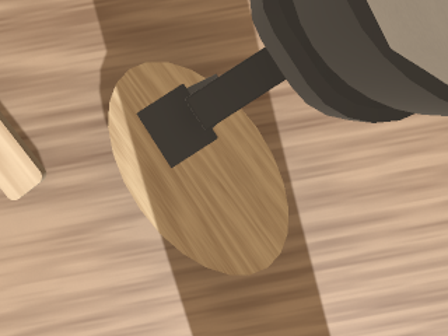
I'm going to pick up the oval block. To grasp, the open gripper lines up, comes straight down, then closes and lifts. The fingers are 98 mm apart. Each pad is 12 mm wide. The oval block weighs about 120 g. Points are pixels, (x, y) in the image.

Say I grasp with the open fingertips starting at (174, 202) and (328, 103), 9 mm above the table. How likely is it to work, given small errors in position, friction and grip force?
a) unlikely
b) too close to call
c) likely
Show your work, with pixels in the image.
Way in: a finger hits the oval block at (168, 197).
Answer: a
